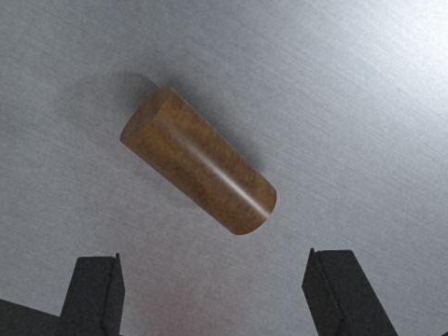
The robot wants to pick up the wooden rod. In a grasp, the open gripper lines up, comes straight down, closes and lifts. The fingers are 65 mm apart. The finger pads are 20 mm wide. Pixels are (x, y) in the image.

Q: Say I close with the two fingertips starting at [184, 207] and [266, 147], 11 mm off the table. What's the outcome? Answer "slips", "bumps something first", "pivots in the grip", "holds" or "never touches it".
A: holds
